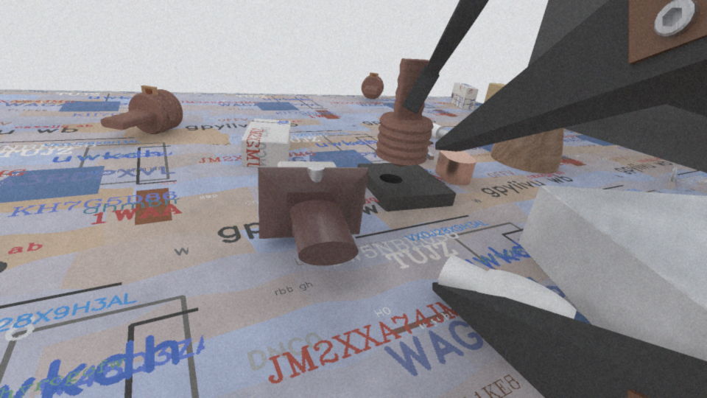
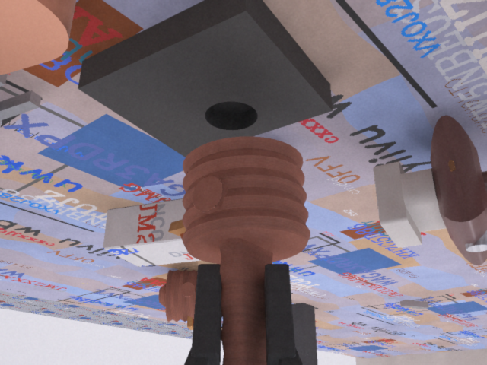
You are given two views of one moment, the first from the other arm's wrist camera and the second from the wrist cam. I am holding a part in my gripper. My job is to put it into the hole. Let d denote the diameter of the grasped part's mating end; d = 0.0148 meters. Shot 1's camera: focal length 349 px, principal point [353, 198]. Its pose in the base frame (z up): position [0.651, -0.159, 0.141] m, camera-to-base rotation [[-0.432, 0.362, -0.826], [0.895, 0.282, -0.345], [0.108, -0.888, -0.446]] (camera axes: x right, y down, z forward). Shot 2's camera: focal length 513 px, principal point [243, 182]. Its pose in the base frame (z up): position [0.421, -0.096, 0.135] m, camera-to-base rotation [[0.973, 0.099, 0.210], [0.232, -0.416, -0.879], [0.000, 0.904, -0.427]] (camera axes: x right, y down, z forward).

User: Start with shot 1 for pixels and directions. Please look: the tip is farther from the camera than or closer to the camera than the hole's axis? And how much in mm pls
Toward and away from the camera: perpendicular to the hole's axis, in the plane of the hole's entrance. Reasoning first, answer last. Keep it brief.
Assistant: Shot 1: tip at [399, 163], hole at [391, 178]
Shot 2: tip at [242, 147], hole at [231, 116]
Let g be the gap along the axis, d the offset away from shot 1's camera, and s the offset to the right in shot 1
s ≈ 3.7 mm
In shot 1 it looks 10.1 mm out along the axis: 0.93 g + 0.38 d = 10.1
In shot 2 it looks 3.0 mm across the axis (right is positive): -1.0 d - 0.07 s = 3.0
Solving: g = 12.2 mm, d = -3.3 mm
Answer: Closer, 3.3 mm
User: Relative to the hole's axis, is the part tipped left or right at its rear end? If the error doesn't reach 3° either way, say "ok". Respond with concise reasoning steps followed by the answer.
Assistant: Tip at [399, 163]
50 mm back along its center line: [413, 81]
If it were straight, that would be at [414, 80]
The difference has a component of 0.8 px left
At about 1.79 px/mm, that's 0.8 / 1.79 = 0.4 mm
Its rear end leans asin(0.4 / 50) = 0° that way
Answer: ok
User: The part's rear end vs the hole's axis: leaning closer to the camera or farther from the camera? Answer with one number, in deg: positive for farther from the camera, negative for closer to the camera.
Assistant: -2
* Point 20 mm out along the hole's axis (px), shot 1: [396, 149]
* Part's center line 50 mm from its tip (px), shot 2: [251, 336]
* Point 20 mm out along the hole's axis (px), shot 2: [230, 178]
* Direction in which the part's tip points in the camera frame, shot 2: [-0.04, -0.91, 0.42]
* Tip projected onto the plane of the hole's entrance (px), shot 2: [242, 109]
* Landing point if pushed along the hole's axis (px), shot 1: [396, 181]
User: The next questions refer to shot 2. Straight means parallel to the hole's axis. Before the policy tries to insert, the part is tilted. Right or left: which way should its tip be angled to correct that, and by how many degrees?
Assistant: Right, 2 degrees
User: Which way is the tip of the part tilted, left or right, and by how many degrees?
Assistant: Left, 2 degrees
